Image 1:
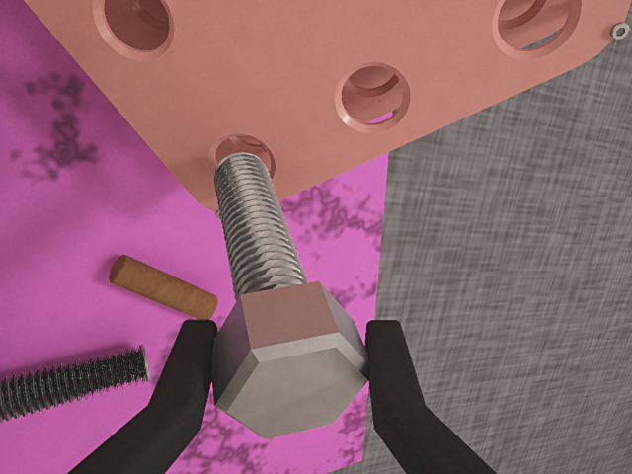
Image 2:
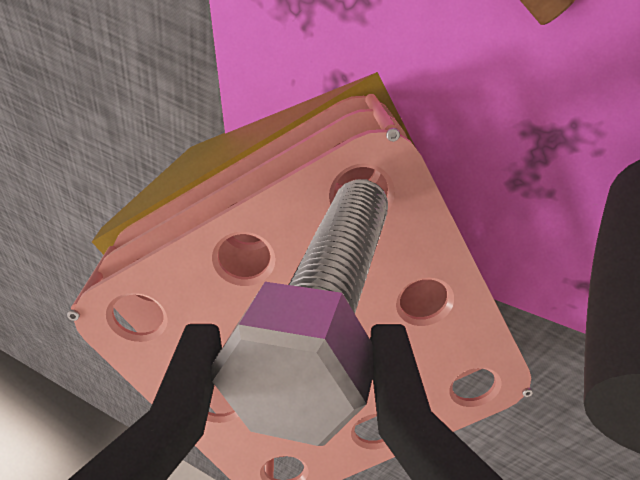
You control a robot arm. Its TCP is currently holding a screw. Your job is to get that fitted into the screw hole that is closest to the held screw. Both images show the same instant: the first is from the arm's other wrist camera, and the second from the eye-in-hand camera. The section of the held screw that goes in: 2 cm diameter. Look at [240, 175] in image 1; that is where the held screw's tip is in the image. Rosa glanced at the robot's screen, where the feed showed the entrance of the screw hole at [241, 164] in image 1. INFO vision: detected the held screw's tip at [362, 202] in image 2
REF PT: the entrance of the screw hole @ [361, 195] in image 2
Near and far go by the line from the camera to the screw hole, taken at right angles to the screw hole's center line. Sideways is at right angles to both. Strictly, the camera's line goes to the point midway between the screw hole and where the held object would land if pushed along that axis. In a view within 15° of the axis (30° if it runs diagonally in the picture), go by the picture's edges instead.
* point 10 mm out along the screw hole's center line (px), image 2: [365, 205]
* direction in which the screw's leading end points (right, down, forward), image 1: [-0.25, -0.59, 0.77]
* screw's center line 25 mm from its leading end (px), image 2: [348, 235]
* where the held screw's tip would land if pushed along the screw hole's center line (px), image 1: [244, 164]
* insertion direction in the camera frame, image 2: [-0.06, -0.47, 0.88]
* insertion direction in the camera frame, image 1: [0.06, -0.63, 0.77]
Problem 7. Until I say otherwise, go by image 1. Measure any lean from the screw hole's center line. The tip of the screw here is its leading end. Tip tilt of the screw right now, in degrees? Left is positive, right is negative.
+16°
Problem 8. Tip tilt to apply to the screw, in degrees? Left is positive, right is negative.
-16°
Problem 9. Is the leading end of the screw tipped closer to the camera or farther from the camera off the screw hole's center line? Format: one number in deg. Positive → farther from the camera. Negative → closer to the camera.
8
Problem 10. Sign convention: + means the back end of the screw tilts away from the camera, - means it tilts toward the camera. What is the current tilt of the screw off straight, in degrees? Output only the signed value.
-8
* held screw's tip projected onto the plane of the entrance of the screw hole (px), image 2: [359, 194]
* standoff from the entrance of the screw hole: 7.4 mm
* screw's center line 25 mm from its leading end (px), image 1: [251, 213]
